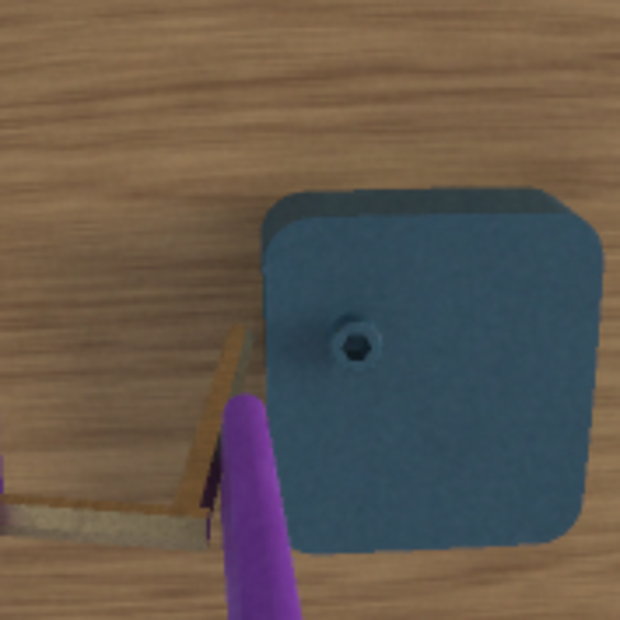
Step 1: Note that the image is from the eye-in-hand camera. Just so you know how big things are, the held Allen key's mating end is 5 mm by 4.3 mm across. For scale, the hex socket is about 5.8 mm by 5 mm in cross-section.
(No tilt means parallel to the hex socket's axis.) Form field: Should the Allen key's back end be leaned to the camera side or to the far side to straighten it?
The back end should be leaned 2° to the far side.

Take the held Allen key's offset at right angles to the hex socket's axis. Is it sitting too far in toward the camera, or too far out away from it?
Too far in toward the camera

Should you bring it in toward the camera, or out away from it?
Out away from it

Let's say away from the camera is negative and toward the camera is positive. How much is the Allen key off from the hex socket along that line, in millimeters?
+9.5 mm

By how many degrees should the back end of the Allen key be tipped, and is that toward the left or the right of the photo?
5°, toward the right.

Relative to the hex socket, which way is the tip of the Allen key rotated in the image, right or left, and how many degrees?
Right, 5 degrees

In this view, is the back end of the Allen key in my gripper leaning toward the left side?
Yes

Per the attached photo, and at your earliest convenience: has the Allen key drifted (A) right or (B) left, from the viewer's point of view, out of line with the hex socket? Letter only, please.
B
